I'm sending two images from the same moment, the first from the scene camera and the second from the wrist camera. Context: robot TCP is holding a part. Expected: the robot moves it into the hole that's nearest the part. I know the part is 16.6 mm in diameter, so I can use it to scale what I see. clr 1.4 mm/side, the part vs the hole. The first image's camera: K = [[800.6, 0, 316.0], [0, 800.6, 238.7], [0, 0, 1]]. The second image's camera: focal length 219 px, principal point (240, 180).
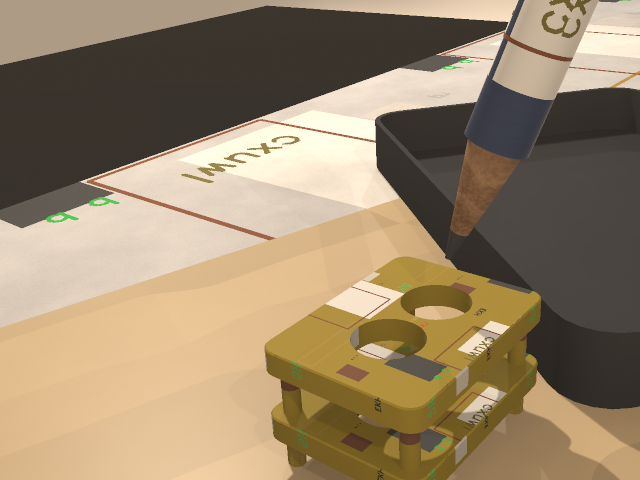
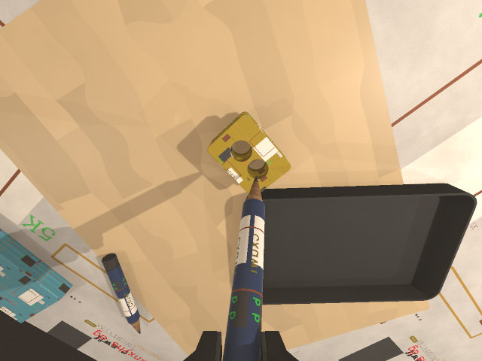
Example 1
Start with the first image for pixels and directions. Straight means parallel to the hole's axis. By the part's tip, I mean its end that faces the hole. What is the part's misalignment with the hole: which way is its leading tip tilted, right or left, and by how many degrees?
Left, 20.2 degrees

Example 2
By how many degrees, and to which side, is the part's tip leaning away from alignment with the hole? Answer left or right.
20.2 degrees, left

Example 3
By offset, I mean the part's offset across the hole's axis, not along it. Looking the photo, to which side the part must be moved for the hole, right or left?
Left

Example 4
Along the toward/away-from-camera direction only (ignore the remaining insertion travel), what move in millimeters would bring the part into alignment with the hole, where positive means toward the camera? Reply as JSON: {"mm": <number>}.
{"mm": -1.4}

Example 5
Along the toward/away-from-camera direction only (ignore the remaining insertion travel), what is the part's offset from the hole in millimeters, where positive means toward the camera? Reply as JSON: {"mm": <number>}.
{"mm": 1.4}

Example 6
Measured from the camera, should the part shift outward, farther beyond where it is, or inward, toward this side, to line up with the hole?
Outward
